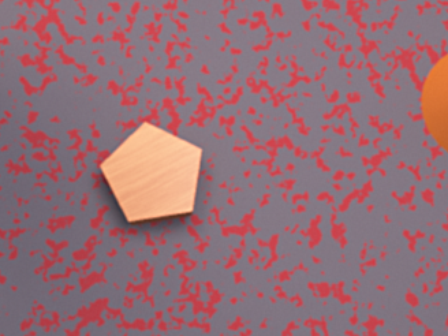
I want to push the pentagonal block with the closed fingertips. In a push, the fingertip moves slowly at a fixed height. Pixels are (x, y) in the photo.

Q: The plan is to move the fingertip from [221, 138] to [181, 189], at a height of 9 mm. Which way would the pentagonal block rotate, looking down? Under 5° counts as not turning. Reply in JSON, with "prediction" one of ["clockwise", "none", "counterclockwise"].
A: {"prediction": "clockwise"}
